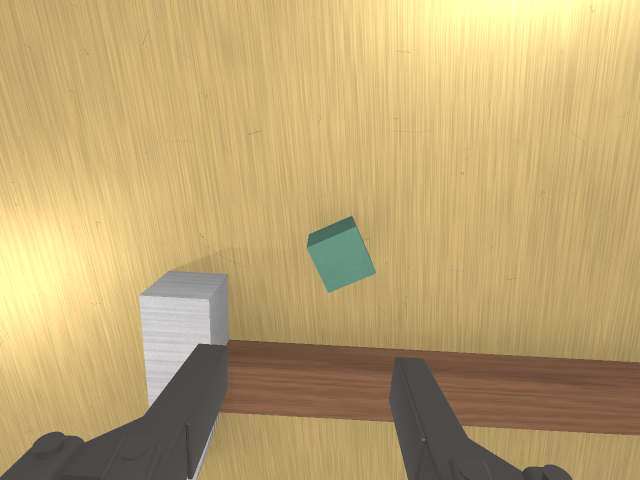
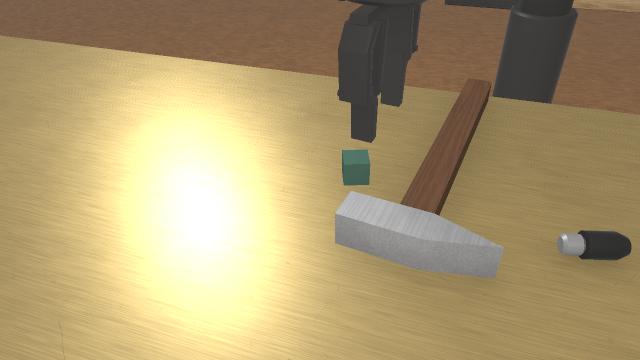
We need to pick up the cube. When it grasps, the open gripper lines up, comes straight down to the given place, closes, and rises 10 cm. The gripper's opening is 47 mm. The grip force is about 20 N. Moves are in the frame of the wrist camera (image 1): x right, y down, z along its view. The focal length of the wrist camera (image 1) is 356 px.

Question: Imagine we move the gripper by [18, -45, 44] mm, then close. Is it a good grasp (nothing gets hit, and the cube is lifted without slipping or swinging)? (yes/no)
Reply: no

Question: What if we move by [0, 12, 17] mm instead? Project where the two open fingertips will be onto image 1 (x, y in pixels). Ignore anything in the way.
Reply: [241, 384] and [381, 393]

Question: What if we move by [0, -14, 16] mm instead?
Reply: [240, 308] and [382, 318]

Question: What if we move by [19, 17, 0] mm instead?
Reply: [293, 428] and [457, 439]

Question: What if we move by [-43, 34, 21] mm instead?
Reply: [118, 444] and [254, 453]

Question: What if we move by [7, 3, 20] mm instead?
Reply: [262, 354] and [399, 363]

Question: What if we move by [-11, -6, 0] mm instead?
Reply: [189, 346] and [353, 357]
